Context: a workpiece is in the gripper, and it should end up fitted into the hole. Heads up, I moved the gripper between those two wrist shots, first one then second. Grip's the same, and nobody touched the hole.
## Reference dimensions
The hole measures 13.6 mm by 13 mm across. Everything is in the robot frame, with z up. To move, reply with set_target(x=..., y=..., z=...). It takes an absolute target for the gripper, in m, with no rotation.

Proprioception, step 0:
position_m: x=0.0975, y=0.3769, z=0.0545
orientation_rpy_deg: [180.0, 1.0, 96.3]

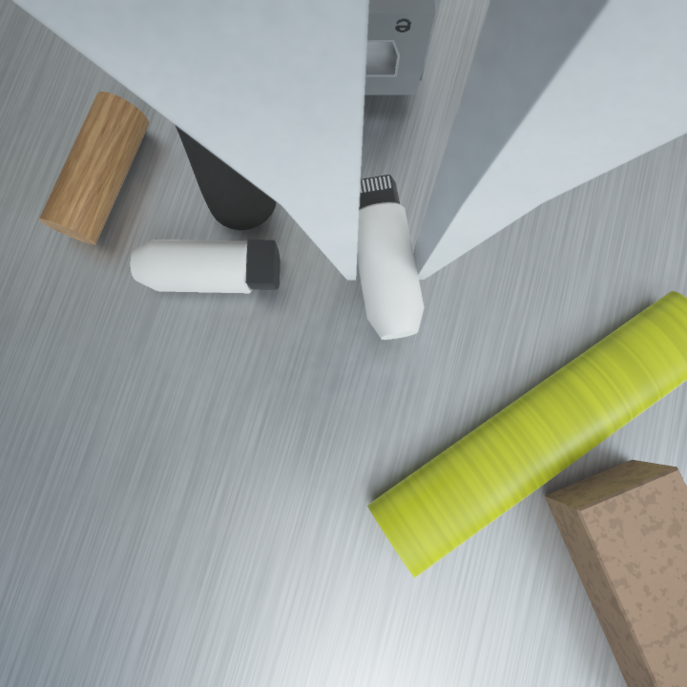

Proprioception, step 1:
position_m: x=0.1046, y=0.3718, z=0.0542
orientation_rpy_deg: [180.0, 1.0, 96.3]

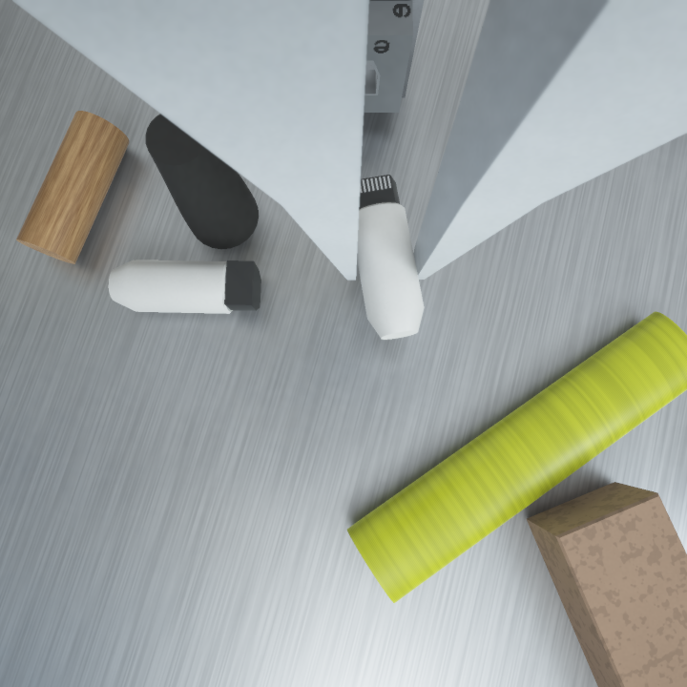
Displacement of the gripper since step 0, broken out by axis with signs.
x=0.0071, y=-0.0051, z=-0.0003
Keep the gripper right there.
set_target(x=0.1046, y=0.3718, z=0.0542)
